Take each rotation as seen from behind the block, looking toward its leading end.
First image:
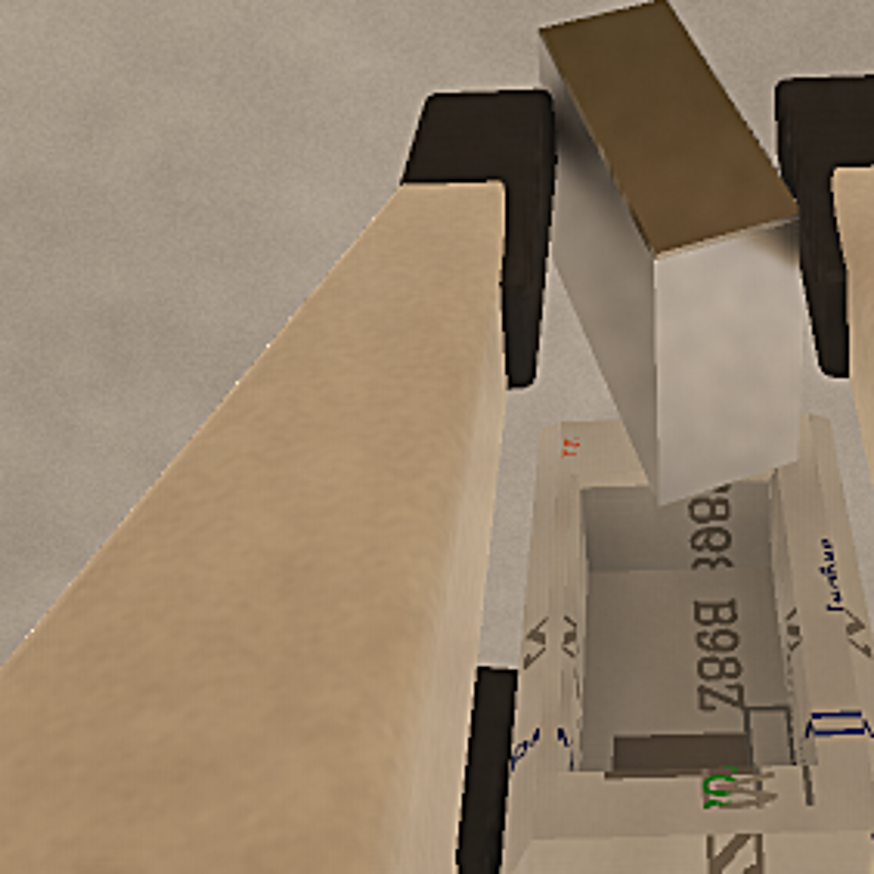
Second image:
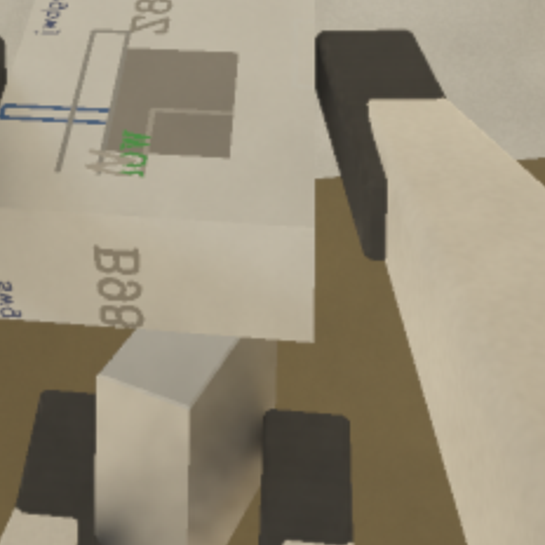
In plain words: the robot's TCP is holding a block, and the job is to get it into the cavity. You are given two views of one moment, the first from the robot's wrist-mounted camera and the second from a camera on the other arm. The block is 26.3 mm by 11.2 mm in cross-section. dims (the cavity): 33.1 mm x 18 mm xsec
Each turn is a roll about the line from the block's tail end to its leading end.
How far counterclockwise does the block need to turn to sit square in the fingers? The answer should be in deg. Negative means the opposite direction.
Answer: -19
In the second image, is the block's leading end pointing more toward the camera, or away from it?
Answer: Toward
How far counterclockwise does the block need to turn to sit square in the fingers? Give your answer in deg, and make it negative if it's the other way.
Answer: -19
